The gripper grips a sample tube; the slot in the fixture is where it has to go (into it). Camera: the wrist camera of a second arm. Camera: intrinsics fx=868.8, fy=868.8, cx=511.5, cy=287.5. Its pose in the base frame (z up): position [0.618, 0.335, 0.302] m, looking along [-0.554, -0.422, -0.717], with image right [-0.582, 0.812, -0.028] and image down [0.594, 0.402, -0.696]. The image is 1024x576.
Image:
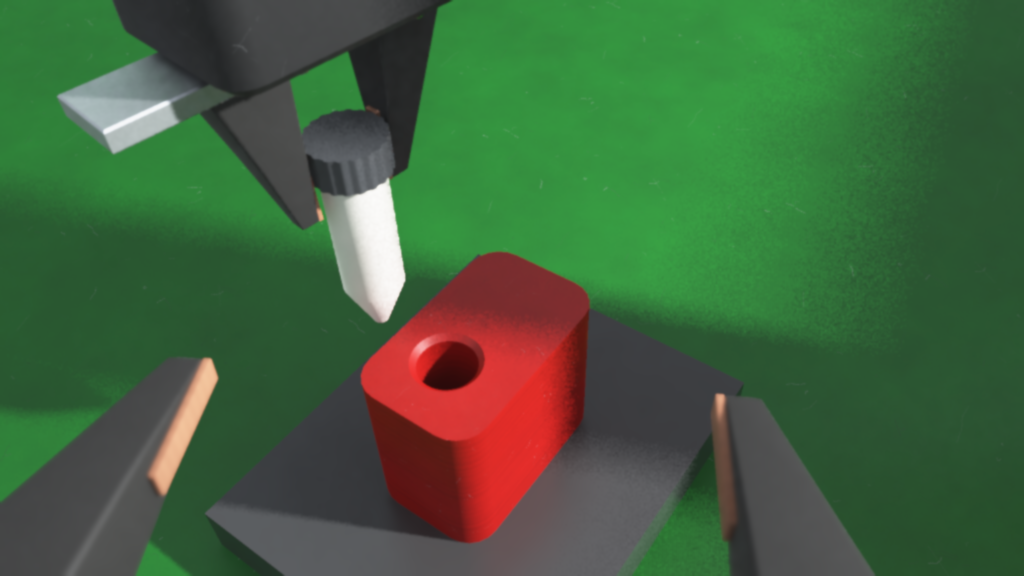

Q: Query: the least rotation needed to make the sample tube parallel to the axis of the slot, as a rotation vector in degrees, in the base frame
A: [0, 0, 0]
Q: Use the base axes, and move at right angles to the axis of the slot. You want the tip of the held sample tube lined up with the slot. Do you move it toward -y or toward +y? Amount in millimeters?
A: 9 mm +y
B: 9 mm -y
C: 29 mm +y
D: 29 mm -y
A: C
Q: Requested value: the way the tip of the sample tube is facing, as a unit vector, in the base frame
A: [0.00, 0.00, -1.00]
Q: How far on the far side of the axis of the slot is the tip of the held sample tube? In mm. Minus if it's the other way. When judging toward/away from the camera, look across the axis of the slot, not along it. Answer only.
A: 23
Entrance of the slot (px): (446, 361)
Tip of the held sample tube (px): (381, 317)
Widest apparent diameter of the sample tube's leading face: 15 px
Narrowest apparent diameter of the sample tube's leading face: 11 px
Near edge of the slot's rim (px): (451, 385)
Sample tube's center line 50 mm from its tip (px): (358, 203)
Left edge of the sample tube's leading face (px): (374, 318)
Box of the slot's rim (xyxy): [415, 337, 478, 386]
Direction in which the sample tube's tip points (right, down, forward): [0.03, 0.70, 0.72]
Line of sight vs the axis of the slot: 40 degrees
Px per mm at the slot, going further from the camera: 2.4
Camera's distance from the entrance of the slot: 28.1 cm
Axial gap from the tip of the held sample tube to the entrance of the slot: 1 mm
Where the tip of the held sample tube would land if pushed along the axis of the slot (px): (382, 320)
